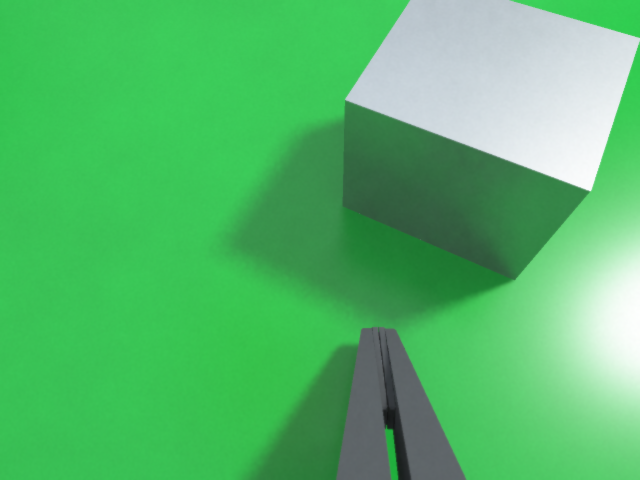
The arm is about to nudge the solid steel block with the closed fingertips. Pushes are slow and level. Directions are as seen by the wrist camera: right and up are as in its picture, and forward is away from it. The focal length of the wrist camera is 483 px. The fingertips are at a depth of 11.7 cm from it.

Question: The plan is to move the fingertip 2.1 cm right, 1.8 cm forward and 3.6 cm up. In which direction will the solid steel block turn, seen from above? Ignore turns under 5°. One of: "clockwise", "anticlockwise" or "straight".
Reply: straight

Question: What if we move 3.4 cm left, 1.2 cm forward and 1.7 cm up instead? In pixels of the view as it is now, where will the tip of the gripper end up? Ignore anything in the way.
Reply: (244, 265)

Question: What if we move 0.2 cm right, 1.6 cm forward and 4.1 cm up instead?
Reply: (376, 175)
